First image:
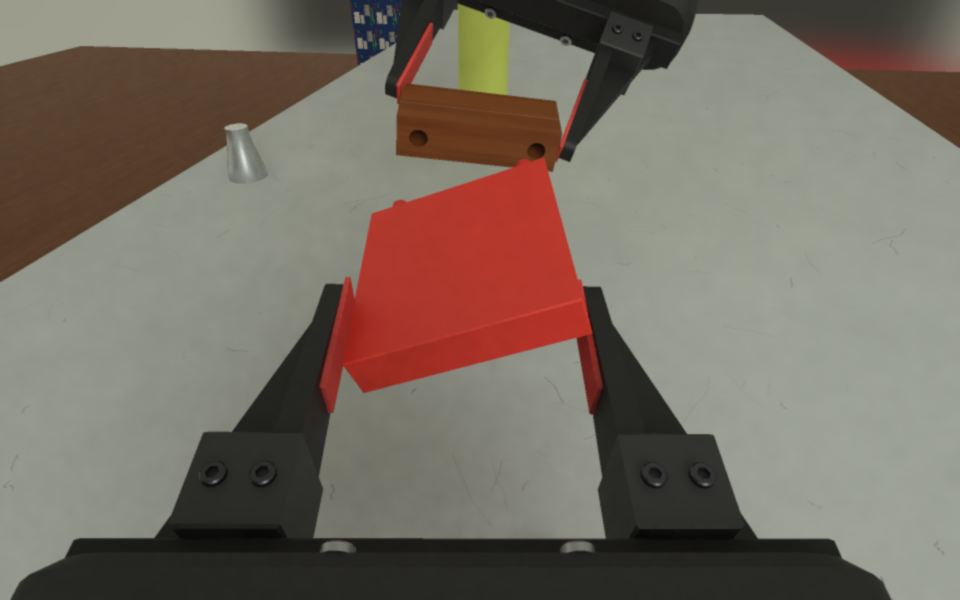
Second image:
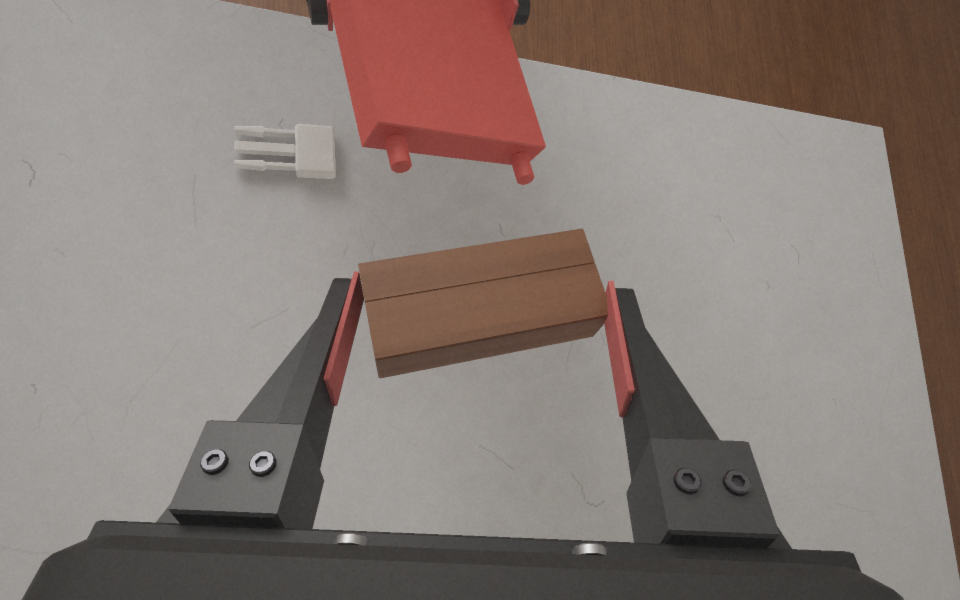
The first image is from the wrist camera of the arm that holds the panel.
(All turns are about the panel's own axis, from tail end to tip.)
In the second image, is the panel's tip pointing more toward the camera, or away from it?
Toward

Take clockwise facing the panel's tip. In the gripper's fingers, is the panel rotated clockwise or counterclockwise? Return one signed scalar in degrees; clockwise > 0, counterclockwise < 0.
20

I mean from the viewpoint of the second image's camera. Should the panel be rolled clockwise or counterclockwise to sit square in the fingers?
Counterclockwise

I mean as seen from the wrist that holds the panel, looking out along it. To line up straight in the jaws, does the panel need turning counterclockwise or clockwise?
Clockwise

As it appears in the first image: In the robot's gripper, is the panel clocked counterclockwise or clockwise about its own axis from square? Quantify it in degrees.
Counterclockwise, 20°
